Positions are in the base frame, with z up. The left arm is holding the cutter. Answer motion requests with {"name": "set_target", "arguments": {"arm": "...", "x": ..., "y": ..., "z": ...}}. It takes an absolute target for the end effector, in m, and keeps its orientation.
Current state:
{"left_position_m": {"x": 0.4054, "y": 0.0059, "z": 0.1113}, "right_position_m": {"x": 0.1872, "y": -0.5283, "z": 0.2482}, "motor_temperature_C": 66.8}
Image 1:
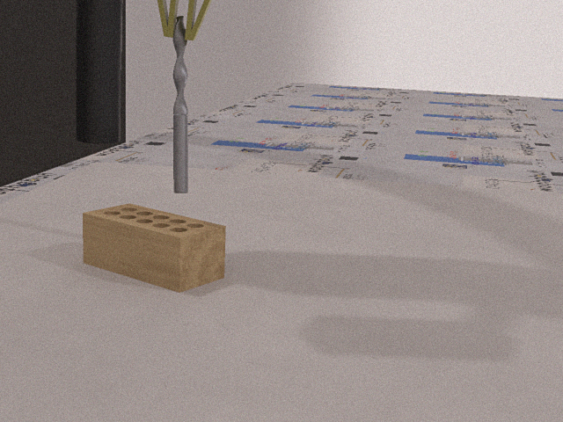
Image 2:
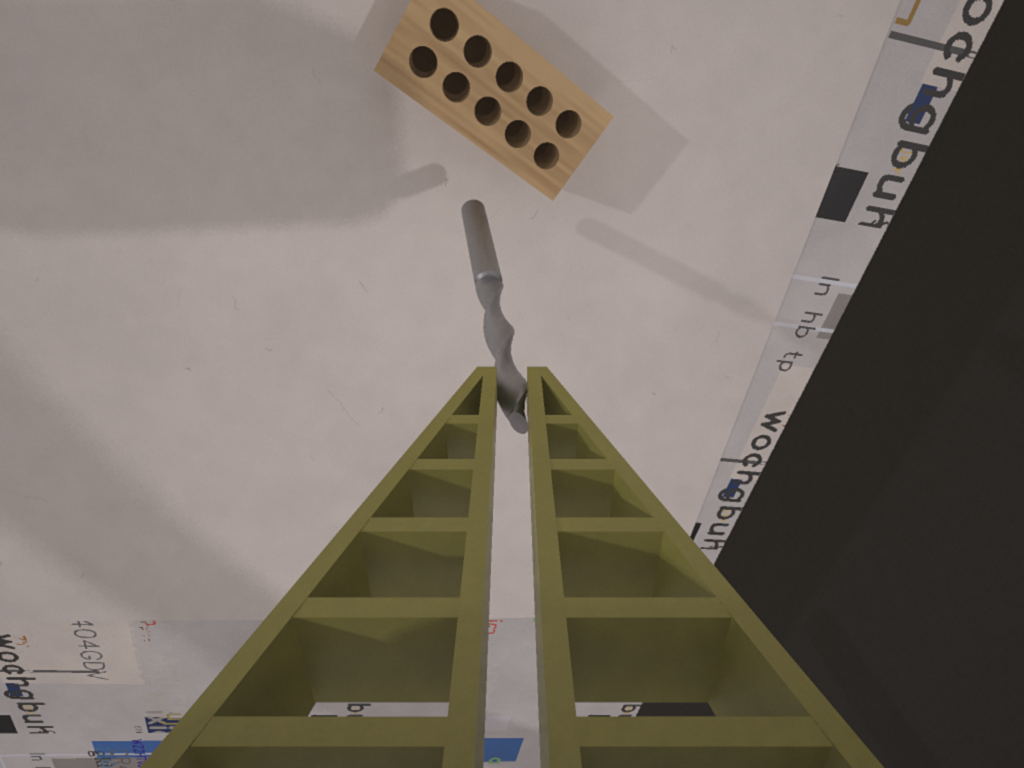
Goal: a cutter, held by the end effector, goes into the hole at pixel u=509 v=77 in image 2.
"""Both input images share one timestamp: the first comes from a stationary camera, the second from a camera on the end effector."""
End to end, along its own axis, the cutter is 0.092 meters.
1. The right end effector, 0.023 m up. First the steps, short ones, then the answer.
Now at {"x": 0.1872, "y": -0.5283, "z": 0.2482}
Move by {"x": 0.0000, "y": 0.0000, "z": 0.0230}
x: 0.1872 + 0.0000 = 0.1872
y: -0.5283 + 0.0000 = -0.5283
z: 0.2482 + 0.0230 = 0.2712
So: {"name": "set_target", "arguments": {"arm": "right", "x": 0.1872, "y": -0.5283, "z": 0.2712}}
